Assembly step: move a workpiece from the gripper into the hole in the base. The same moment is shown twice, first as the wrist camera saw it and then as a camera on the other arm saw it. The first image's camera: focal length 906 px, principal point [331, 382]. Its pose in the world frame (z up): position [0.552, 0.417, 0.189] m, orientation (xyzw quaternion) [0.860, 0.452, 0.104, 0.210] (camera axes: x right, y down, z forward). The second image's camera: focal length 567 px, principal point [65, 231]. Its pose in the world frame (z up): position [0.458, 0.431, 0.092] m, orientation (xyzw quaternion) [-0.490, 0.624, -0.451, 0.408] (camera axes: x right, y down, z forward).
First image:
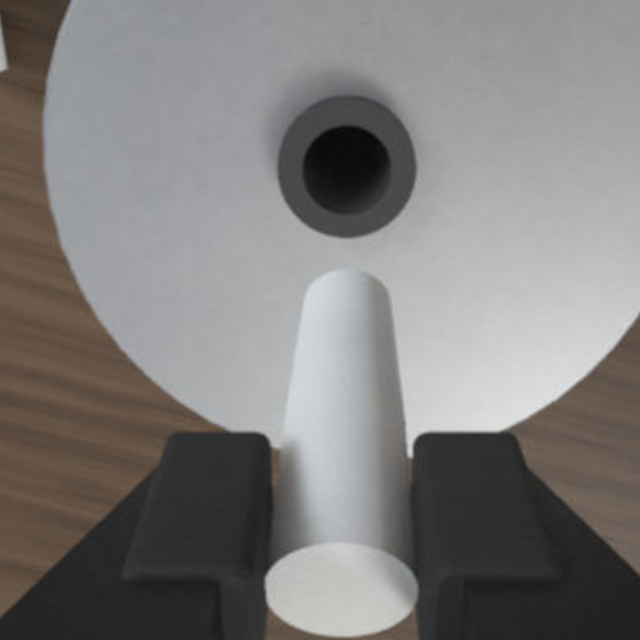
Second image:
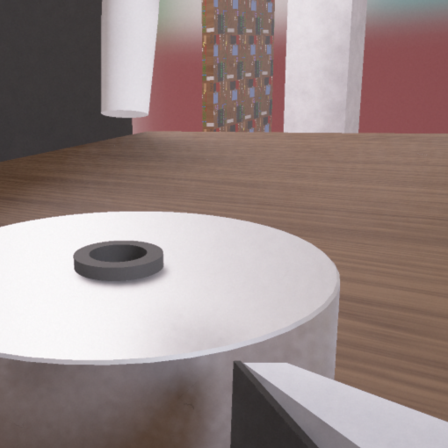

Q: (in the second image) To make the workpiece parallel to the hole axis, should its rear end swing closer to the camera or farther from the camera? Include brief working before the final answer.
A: If it were straight, the workpiece would be seen about 86° from end-on
It's seen about 99° from end-on
Its rear end leans 99 - 86 = 13° farther from the camera, so its tip points closer to the camera
=> Closer

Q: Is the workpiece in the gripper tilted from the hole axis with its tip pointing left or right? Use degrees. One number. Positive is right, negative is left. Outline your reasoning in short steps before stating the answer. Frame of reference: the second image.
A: Tip at [124, 113]
20 mm back along its center line: [129, 27]
If it were straight, that would be at [121, 23]
The difference has a component of 8.3 px right
At about 4.39 px/mm, that's 8.3 / 4.39 = 1.9 mm
Its rear end leans asin(1.9 / 20) = 5° that way, so its tip points left
=> -5

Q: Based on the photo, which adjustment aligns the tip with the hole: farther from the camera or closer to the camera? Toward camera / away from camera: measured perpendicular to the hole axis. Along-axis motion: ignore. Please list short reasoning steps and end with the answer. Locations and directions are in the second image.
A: The second image: tip at [124, 113], hole at [117, 252]
The first image: tip at [347, 305], hole at [346, 171]
Let g be the gap along the axis, d the offset away from the second image's camera, and s the offset to the right in the second image
s ≈ 3.0 mm
In the second image it looks 32.5 mm out along the axis: 0.95 g + 0.3 d = 32.5
In the first image it looks 16.5 mm out along the axis: 0.24 g + 0.93 d + 0.29 s = 16.5
Solving: g = 31.5 mm, d = 8.7 mm
=> Closer

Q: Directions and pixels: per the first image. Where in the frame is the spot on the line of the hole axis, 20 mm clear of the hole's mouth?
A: [347, 208]

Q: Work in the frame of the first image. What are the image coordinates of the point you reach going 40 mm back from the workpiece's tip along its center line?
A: [341, 563]

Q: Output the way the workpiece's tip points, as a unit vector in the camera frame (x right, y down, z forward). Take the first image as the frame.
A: [0.03, -0.66, 0.75]

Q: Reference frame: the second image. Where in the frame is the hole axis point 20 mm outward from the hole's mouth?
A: [114, 168]

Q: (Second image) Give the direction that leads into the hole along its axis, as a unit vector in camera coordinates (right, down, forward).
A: [0.07, 0.96, 0.26]

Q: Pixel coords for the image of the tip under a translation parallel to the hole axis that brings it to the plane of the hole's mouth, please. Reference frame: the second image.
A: [129, 241]

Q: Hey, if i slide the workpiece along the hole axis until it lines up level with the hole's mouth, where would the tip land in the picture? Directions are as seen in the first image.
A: [346, 229]

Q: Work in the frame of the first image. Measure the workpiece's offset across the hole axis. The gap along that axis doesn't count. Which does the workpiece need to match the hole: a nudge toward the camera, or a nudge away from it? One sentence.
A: It needs a nudge toward the camera.
